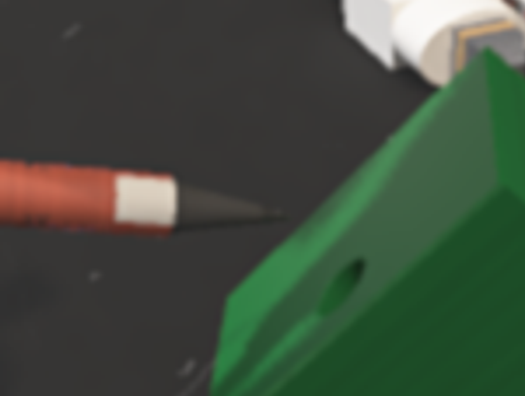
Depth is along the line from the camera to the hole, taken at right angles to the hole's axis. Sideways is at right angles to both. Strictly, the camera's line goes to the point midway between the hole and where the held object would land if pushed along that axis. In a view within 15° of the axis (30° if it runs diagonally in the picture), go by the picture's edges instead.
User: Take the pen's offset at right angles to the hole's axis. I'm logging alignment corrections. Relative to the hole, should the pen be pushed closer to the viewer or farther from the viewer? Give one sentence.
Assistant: It should be pushed closer to the viewer.

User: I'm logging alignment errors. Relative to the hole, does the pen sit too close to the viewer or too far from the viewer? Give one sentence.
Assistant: It sits too far from the viewer.

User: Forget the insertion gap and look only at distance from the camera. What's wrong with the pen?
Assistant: Too far from the camera.

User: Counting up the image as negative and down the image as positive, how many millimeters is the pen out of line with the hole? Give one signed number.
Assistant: -3.3 mm

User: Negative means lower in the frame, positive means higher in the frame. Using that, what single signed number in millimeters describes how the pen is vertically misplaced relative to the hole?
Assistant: +3.3 mm

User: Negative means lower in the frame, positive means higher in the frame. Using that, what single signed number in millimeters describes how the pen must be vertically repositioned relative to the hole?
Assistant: -3.3 mm

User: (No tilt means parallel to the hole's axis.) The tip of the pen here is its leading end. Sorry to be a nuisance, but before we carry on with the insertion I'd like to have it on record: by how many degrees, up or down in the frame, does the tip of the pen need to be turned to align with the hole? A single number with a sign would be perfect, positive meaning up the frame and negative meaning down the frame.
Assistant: -31°
